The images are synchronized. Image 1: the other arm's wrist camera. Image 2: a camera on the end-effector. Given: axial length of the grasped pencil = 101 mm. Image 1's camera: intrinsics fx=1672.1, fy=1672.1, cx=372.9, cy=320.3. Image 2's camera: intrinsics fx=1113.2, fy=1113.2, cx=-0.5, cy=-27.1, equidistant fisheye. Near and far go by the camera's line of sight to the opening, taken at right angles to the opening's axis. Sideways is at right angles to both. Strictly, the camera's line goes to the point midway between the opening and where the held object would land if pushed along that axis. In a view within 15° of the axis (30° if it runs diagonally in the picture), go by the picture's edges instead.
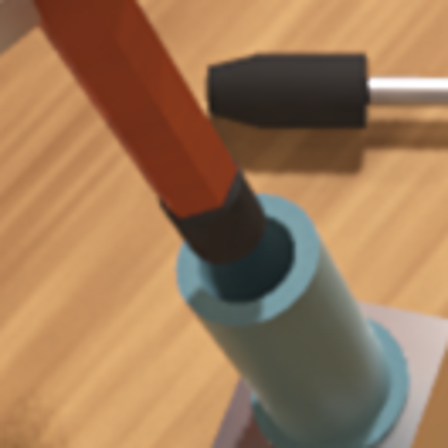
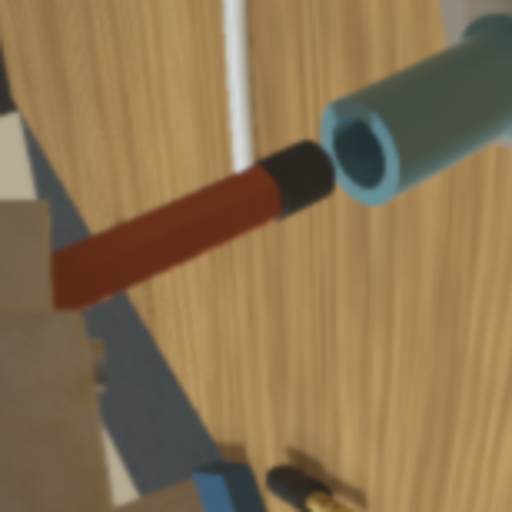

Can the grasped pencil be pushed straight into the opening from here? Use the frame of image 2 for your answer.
Yes. It's lined up and straight, so guide it straight in.
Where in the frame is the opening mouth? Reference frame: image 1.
(246, 258)
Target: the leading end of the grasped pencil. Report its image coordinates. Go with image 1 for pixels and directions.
(229, 232)
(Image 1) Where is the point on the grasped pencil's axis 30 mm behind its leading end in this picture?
(118, 61)
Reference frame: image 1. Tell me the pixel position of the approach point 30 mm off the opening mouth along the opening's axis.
(143, 98)
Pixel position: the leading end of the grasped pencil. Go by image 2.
(320, 166)
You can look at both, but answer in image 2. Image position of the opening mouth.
(358, 152)
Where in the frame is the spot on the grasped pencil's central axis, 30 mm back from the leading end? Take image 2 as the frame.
(136, 251)
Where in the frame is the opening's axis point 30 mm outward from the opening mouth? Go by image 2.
(184, 236)
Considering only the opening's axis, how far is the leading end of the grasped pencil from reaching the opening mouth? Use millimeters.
7 mm
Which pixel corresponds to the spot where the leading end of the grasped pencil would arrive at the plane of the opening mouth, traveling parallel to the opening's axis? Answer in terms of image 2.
(355, 148)
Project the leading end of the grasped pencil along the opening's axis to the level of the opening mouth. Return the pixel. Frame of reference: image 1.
(249, 263)
